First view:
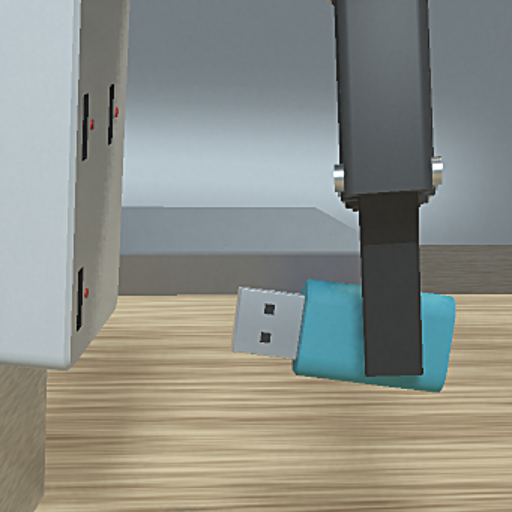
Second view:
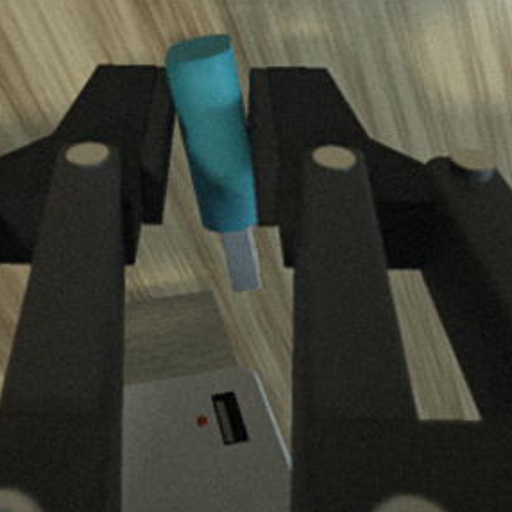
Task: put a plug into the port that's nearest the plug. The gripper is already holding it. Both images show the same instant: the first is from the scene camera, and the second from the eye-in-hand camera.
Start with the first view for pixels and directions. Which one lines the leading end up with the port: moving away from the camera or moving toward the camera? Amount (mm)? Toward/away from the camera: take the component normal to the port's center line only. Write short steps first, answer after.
The first view: leading end at [235, 318], port at [79, 299]
The second view: leading end at [246, 271], port at [229, 416]
Let g be the gap along the axis, d the offset away from the first view's camera, and s the offset downward in the first view
s ≈ 1.2 mm
In the first view it looks 29.2 mm out along the axis: 0.98 g + 0.2 d = 29.2
In the second view it looks 3.5 mm across the axis (right is positive): -1.0 d + 0.05 s = 3.5
Solving: g = 30.5 mm, d = -3.4 mm
So: away, 3.4 mm
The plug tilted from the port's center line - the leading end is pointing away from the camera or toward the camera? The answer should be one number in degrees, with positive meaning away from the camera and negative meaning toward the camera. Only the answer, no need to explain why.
-10
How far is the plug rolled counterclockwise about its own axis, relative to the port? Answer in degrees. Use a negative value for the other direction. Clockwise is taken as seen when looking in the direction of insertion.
-12
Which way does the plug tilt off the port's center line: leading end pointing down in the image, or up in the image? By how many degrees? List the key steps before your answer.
Leading end at [235, 318]
30 mm back along its center line: [396, 338]
If it were straight, that would be at [402, 332]
The difference has a component of 6.4 px down in the image
At about 5.46 px/mm, that's 6.4 / 5.46 = 1.2 mm
Its back end leans asin(1.2 / 30) = 2° that way, so its leading end points up in the image
So: up, 2°
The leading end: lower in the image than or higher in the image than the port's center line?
lower
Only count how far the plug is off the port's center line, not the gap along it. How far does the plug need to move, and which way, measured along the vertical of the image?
1.2 mm toward the top
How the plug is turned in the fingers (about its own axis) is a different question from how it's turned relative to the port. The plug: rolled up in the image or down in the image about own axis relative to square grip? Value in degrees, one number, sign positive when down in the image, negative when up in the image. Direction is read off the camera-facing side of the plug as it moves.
-1
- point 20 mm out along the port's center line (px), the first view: [182, 307]
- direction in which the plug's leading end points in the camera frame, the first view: [-0.99, -0.12, 0.04]
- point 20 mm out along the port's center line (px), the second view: [227, 327]
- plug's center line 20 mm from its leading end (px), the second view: [222, 162]
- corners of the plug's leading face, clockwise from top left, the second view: [232, 255], [257, 251], [261, 289], [233, 293]
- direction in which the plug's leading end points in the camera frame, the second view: [0.20, 0.93, 0.31]
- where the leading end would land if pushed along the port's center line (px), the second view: [247, 412]
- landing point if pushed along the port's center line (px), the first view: [75, 305]
